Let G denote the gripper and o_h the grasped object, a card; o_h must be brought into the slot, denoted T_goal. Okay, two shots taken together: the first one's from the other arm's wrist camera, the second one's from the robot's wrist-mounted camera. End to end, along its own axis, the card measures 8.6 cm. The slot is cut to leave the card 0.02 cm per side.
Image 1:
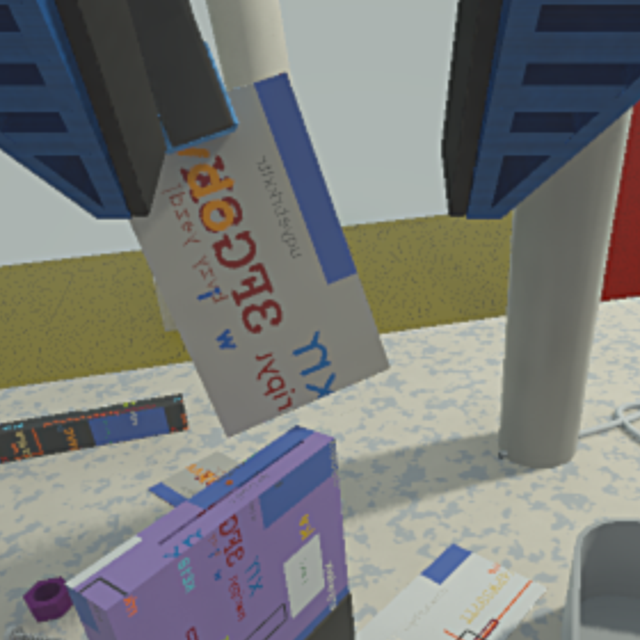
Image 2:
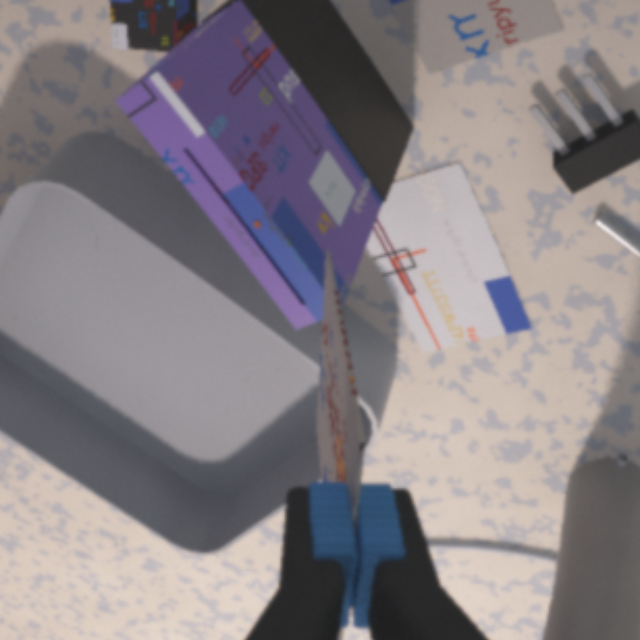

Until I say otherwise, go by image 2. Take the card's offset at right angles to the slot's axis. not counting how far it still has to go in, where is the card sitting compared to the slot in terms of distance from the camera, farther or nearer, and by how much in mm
farther, 17.7 mm
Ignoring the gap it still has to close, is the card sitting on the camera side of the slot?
No
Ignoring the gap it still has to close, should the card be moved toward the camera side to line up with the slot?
Yes
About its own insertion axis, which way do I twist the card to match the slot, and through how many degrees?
Counterclockwise, through 35 degrees.
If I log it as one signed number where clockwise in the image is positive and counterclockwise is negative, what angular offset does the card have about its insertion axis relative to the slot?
35°
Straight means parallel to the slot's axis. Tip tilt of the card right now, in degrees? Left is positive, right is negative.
+12°
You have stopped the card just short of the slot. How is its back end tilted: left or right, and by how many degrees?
Right, 12°
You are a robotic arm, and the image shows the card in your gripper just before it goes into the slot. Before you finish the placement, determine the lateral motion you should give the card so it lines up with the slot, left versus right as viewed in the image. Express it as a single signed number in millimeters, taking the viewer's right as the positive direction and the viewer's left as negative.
-31.1 mm
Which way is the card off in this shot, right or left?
It's off to the right.
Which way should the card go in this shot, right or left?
It should go left.
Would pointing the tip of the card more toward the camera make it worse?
No
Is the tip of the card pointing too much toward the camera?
No
